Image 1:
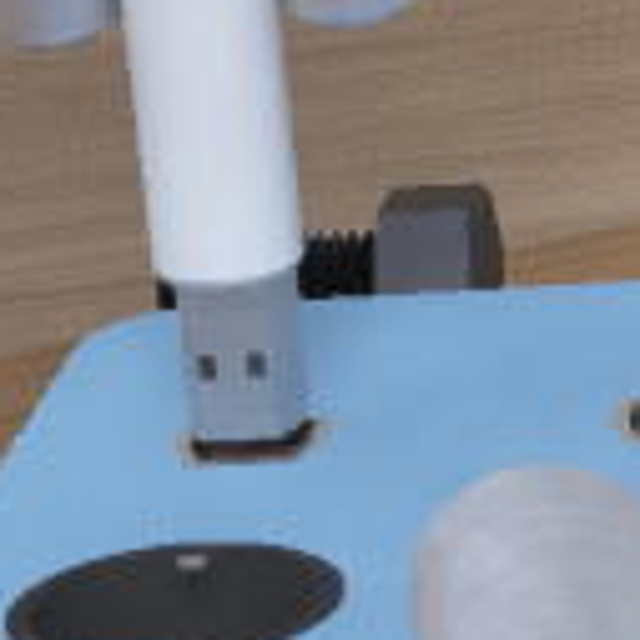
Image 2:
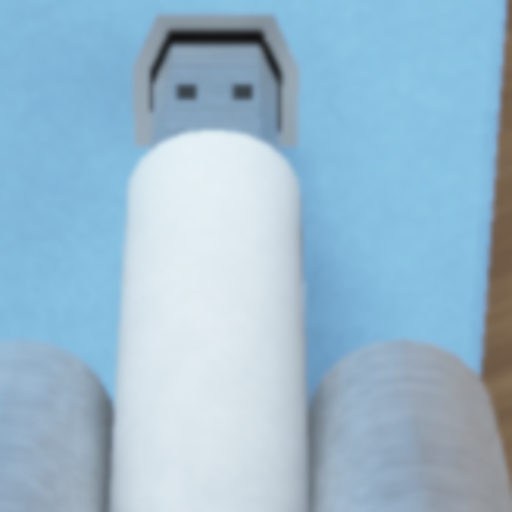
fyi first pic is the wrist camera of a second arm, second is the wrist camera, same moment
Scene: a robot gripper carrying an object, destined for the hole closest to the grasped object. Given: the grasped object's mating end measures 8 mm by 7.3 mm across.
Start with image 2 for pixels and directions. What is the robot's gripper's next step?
It's lined up and straight, so push it straight in.
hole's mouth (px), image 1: [250, 441]
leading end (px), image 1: [248, 425]
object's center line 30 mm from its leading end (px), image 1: [201, 18]
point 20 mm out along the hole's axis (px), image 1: [219, 173]
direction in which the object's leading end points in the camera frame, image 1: [0.12, 0.95, 0.30]
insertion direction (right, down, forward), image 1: [0.12, 0.95, 0.30]
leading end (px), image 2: [215, 91]
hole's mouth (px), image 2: [215, 81]
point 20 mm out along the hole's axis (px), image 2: [213, 265]
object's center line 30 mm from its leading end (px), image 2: [211, 386]
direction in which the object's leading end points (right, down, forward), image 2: [0.00, -0.61, 0.80]
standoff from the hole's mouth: 1.2 mm
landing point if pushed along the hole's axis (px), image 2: [215, 82]
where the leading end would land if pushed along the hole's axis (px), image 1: [250, 441]
